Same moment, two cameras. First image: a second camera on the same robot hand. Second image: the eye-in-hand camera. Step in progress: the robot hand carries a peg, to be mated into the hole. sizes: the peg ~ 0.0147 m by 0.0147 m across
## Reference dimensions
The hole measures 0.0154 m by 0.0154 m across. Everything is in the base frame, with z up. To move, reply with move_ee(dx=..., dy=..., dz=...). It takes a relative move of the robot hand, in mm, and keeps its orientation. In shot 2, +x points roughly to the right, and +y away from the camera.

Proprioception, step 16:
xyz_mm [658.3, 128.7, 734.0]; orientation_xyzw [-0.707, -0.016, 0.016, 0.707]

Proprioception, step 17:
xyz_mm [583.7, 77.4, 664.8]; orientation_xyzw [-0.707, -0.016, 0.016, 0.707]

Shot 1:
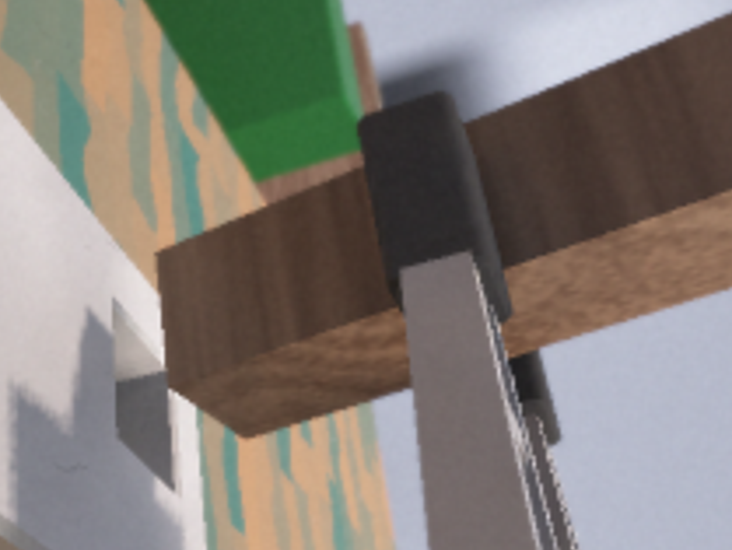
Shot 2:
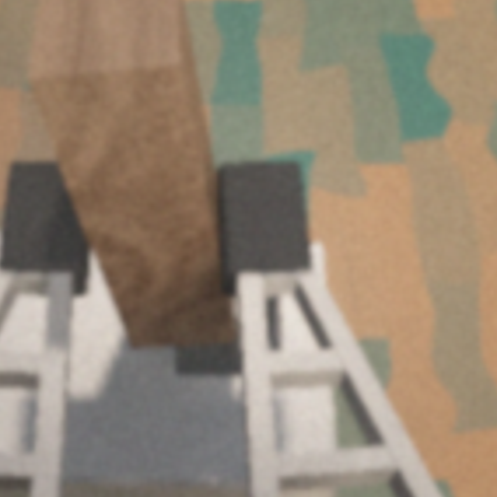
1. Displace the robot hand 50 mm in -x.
move_ee(dx=-50.0, dy=0.0, dz=0.0)
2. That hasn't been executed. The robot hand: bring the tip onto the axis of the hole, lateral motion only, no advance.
move_ee(dx=6.9, dy=-0.1, dz=0.0)
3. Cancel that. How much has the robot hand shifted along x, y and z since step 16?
[-74.6, -51.3, -69.2]
